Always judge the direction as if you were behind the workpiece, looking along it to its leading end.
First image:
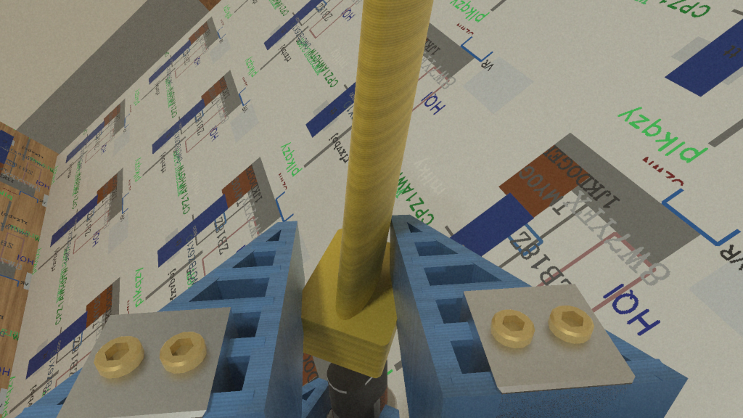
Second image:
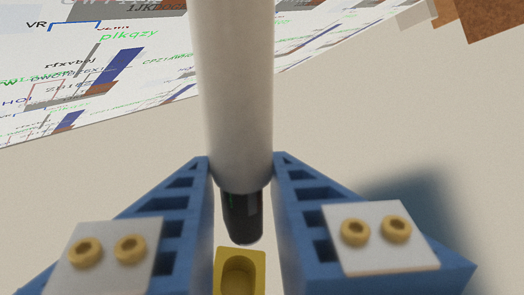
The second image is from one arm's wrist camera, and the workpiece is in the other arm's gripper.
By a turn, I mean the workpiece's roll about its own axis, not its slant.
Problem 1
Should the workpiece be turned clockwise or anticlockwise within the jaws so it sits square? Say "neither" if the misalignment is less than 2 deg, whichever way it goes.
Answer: anticlockwise
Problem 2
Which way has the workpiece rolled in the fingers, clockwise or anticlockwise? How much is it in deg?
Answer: clockwise, 23 deg
